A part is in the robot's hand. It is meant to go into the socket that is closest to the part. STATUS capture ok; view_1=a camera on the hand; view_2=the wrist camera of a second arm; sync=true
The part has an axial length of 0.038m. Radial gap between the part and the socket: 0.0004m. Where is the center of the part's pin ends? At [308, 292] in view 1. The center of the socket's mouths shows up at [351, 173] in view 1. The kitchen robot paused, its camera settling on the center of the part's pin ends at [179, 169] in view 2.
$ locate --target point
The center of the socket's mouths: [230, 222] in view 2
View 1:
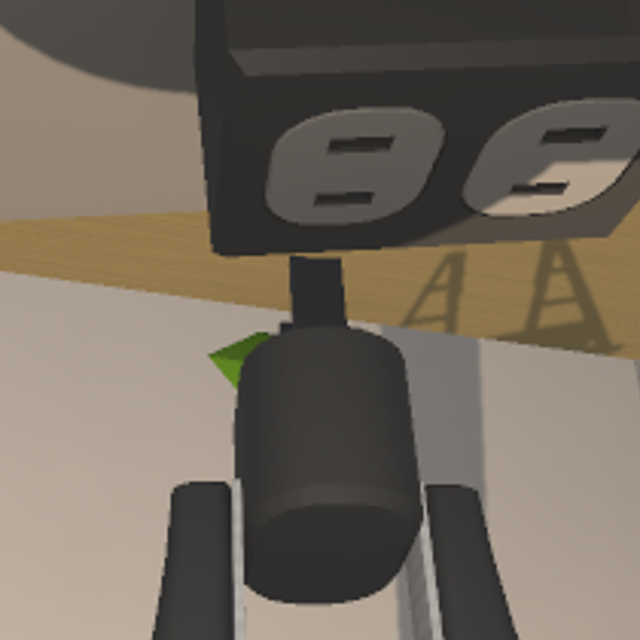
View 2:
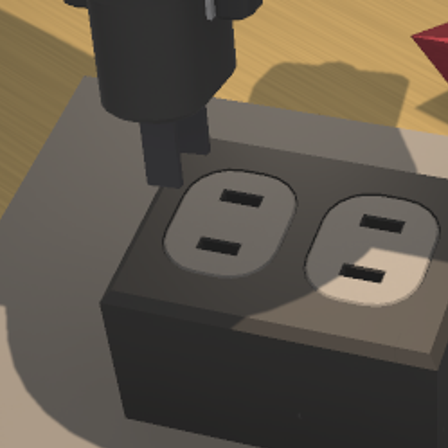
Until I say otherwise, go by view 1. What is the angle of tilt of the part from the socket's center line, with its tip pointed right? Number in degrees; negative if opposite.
1.7
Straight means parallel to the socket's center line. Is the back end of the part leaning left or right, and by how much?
Left, 1.7°
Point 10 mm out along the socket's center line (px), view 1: [361, 243]
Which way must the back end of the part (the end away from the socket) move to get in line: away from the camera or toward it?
Away from the camera
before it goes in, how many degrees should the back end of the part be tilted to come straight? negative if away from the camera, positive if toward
-15.4°
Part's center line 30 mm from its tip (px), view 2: [161, 9]
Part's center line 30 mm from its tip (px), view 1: [322, 498]
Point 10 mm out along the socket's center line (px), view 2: [225, 182]
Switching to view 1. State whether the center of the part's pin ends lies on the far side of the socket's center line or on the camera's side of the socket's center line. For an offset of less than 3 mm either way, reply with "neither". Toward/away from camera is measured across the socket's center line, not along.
neither
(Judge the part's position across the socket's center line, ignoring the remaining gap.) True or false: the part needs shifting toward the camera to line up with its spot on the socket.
True
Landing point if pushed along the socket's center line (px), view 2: [189, 228]
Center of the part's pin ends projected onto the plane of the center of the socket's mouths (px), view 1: [296, 189]
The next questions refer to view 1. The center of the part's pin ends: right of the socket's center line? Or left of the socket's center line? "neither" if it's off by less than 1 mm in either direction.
Left
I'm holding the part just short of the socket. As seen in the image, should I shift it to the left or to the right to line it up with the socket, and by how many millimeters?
To the right, 7.4 mm
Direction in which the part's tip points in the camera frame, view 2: [0.08, 0.81, 0.59]
